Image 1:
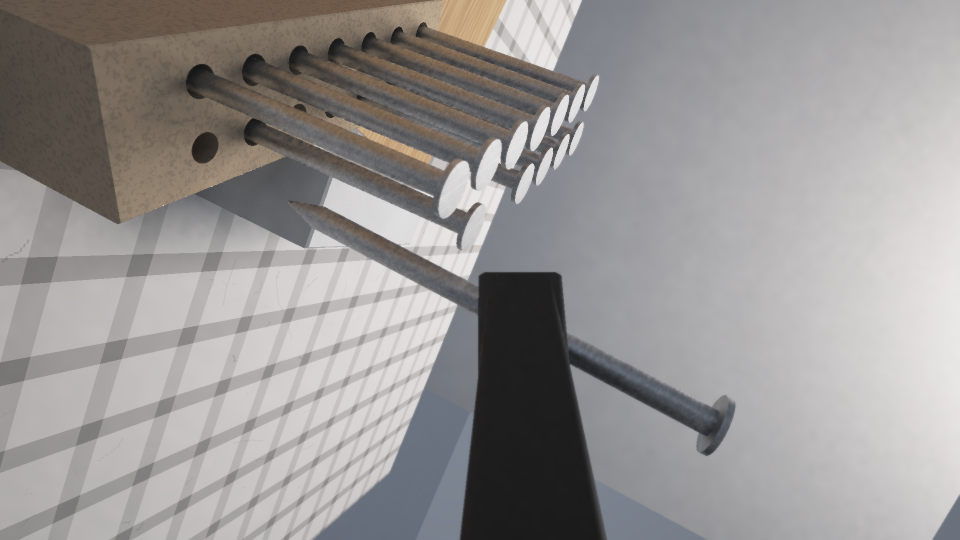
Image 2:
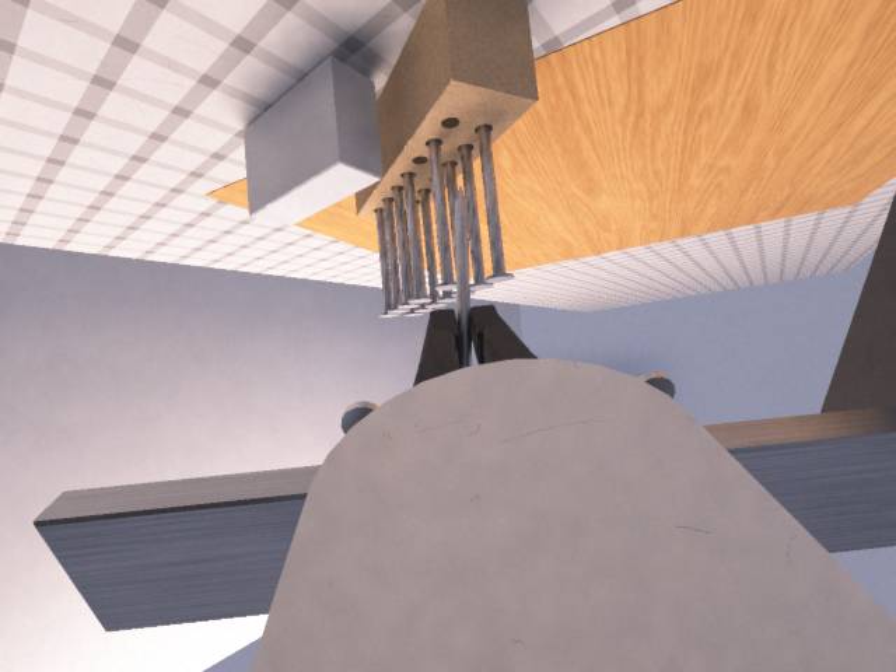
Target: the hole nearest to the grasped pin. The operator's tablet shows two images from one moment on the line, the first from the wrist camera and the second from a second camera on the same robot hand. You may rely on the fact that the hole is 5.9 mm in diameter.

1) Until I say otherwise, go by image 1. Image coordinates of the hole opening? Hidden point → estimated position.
[205, 148]
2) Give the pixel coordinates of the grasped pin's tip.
[289, 201]
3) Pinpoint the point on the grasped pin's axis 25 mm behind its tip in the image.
[417, 269]
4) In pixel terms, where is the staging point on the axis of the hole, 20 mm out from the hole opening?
[294, 189]
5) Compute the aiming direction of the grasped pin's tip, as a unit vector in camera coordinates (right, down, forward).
[-0.87, -0.45, 0.19]
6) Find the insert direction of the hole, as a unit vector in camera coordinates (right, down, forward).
[-0.88, -0.41, 0.25]
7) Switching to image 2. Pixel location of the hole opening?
[450, 123]
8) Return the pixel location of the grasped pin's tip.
[460, 186]
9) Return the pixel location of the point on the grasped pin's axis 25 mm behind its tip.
[462, 269]
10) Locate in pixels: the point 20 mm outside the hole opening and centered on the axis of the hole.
[456, 186]
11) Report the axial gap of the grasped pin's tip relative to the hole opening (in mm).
22 mm
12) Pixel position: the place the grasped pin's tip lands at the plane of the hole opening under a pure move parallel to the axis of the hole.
[453, 117]
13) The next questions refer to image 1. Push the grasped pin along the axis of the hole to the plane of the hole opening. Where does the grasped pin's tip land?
[191, 155]
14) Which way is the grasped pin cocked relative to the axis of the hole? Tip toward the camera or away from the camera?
Toward
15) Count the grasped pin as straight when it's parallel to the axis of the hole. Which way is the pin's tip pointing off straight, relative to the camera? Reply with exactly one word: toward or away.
toward
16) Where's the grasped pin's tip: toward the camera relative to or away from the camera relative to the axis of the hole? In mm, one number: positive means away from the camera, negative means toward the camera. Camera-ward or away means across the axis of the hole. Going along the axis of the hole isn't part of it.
-2
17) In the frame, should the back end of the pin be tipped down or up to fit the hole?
up
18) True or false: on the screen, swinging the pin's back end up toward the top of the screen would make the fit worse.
False
